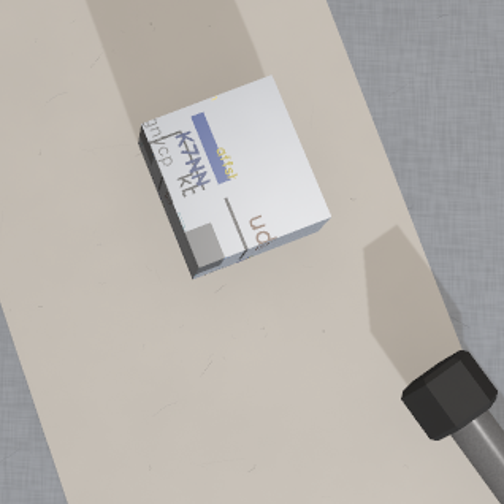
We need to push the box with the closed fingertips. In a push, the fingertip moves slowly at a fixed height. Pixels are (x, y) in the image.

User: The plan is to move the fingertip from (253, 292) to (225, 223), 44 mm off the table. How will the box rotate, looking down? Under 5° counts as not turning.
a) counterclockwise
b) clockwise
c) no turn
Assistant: b
